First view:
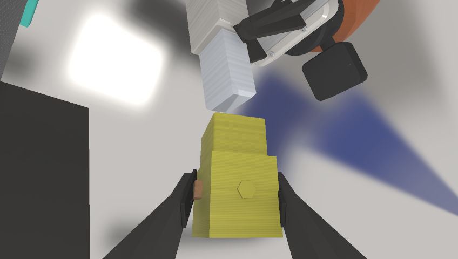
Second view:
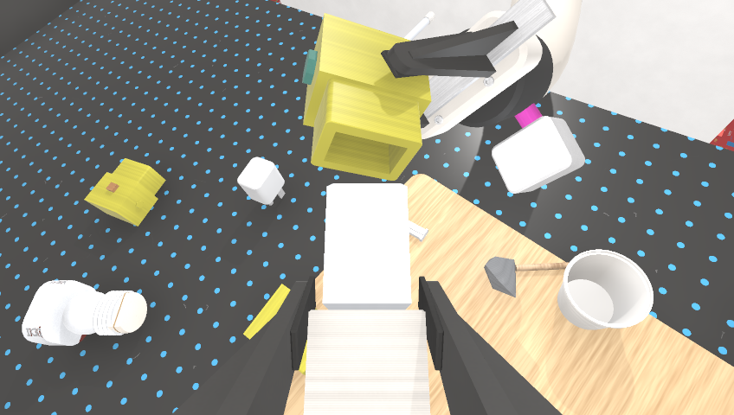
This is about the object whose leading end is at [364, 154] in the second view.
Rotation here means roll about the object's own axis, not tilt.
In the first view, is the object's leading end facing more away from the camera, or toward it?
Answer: away
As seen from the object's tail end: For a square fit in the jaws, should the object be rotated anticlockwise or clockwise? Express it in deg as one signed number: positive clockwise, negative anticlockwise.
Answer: -17
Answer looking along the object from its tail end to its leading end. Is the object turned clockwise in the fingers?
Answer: yes
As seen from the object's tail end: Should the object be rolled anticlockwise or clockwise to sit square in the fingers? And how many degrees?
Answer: anticlockwise, 17 degrees
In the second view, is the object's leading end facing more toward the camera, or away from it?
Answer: toward
